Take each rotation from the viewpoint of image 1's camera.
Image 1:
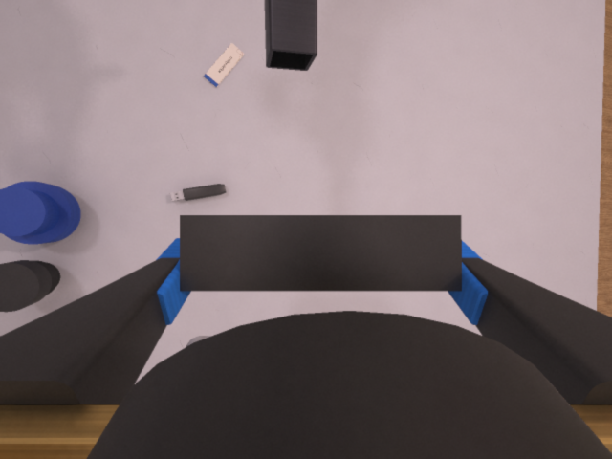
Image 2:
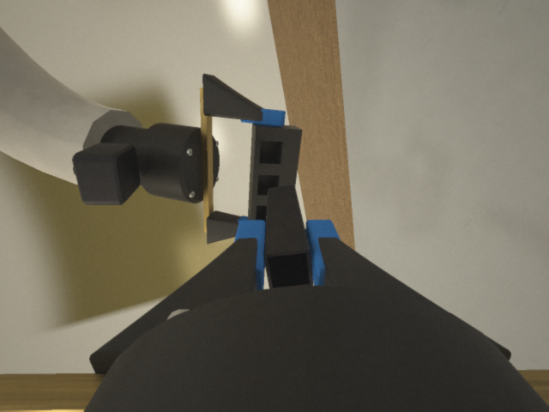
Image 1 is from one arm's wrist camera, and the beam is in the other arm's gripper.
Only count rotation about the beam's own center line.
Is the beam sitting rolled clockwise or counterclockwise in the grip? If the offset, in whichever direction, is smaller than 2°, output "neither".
clockwise

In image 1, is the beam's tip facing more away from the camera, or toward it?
toward

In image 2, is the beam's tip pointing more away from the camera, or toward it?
away
